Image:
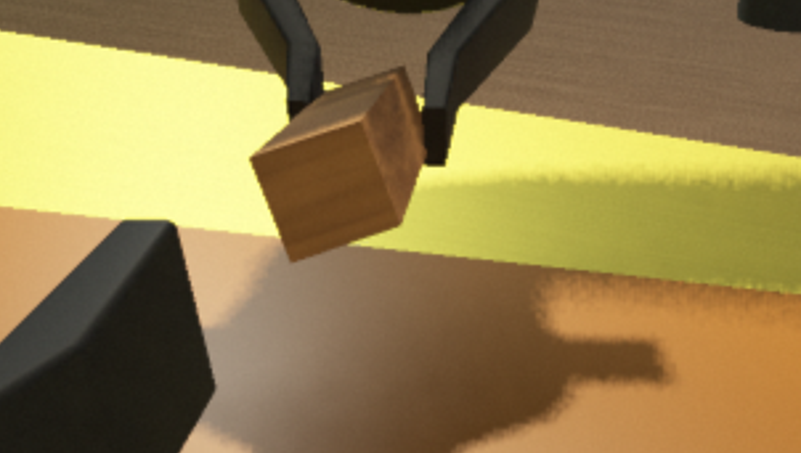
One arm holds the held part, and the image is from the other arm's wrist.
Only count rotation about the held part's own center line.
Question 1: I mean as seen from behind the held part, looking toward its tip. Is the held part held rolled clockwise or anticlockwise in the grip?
Clockwise
